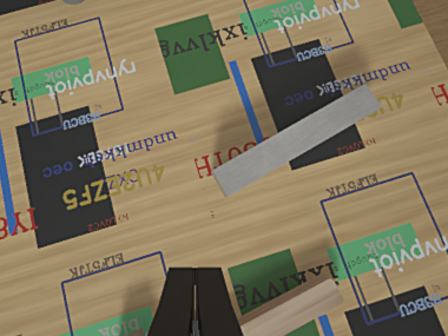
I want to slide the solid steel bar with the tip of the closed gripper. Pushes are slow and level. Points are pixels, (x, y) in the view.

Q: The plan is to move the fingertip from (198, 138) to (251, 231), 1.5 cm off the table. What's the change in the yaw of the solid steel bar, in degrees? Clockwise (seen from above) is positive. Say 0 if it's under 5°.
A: -37
